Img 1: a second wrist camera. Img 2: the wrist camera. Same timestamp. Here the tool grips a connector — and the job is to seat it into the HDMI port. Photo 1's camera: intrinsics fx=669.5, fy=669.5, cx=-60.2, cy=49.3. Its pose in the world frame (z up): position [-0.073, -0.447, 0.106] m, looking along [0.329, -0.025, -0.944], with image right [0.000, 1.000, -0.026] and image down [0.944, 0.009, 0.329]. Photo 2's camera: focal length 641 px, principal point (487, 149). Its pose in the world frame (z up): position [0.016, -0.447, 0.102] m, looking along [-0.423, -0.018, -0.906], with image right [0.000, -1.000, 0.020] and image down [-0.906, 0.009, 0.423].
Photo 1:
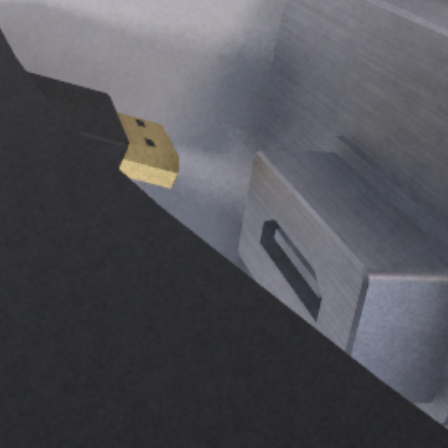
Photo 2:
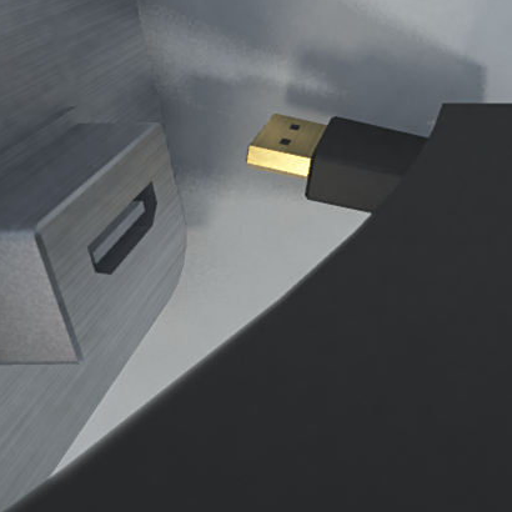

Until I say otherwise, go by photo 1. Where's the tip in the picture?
(165, 151)
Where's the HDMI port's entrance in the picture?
(289, 261)
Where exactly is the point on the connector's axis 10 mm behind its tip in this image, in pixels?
(104, 135)
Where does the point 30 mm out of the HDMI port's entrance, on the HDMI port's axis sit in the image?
(36, 257)
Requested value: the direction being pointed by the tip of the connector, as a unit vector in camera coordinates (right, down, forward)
[0.96, 0.26, 0.05]
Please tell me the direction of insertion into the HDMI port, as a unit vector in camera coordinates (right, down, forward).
[1.00, 0.01, -0.02]
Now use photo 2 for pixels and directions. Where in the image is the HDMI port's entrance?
(127, 230)
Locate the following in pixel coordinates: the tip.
(259, 141)
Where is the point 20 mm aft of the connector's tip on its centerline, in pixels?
(389, 170)
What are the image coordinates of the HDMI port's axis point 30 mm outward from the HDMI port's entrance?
(390, 227)
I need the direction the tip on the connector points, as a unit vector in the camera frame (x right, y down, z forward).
[-0.96, -0.23, -0.14]
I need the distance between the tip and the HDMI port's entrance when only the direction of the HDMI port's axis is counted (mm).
7.1 mm
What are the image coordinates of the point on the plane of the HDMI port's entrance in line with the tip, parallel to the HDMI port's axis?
(212, 141)
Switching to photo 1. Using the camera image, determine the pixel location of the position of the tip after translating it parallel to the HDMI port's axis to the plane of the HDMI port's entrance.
(211, 152)
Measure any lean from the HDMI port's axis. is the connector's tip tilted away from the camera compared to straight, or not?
yes
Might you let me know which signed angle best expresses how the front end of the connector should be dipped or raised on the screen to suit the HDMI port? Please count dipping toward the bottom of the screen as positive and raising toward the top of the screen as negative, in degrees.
-13°
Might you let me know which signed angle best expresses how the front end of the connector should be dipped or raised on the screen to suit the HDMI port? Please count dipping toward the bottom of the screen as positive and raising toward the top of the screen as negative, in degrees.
-13°
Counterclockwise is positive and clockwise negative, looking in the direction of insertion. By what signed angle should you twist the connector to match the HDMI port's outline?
+3°
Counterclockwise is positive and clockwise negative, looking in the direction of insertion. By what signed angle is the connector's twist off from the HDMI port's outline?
-3°
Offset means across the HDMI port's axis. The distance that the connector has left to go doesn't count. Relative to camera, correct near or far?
Near
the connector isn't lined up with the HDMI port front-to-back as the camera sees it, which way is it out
back, away from the camera
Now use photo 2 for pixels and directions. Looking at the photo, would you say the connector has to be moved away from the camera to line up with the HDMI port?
No
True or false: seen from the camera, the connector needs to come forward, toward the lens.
True
